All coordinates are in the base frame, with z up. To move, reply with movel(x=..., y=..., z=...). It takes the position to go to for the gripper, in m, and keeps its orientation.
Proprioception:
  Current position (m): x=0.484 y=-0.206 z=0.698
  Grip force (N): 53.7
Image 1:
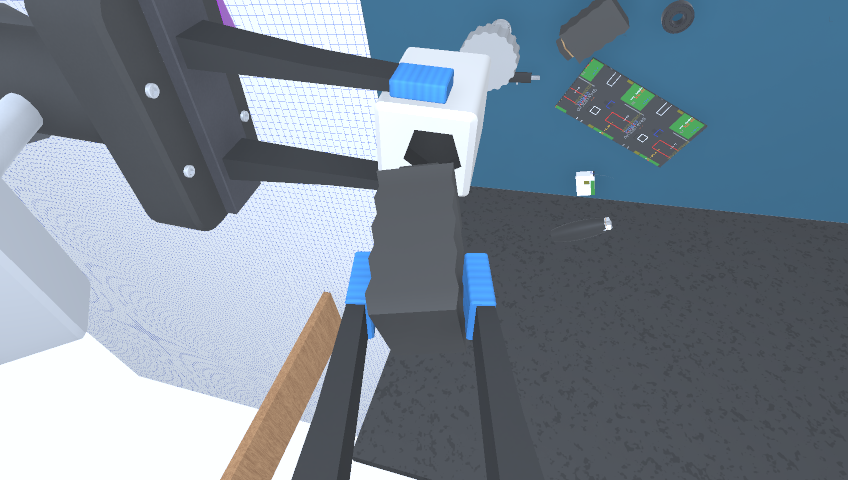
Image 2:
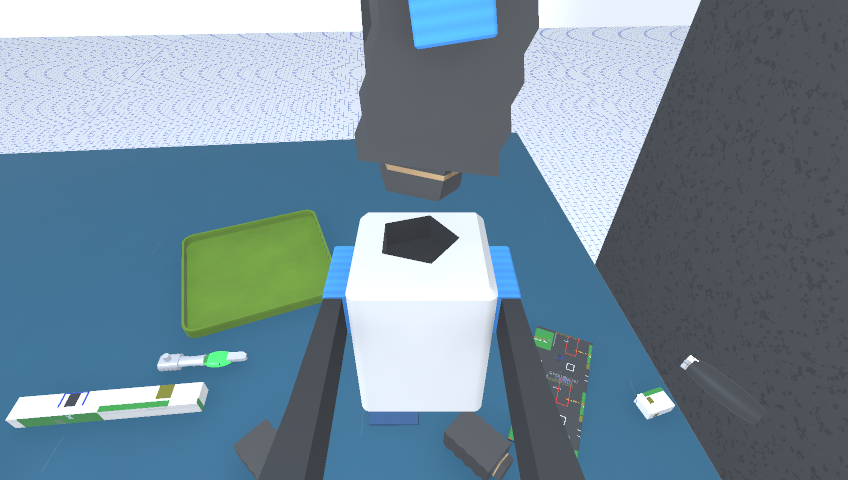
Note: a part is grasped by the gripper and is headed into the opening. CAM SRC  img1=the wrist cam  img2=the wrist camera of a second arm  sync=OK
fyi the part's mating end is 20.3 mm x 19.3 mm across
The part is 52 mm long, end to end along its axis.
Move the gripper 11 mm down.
movel(x=0.484, y=-0.206, z=0.687)
